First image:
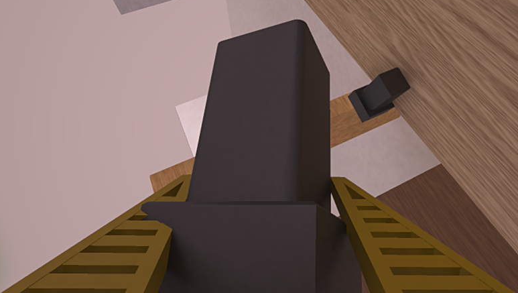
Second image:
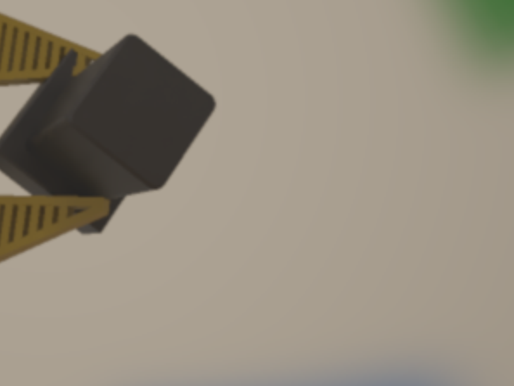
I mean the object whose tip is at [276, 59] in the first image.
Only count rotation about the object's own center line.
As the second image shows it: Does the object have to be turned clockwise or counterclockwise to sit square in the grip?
counterclockwise
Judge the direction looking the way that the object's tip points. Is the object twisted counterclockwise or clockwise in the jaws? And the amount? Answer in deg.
counterclockwise, 28°
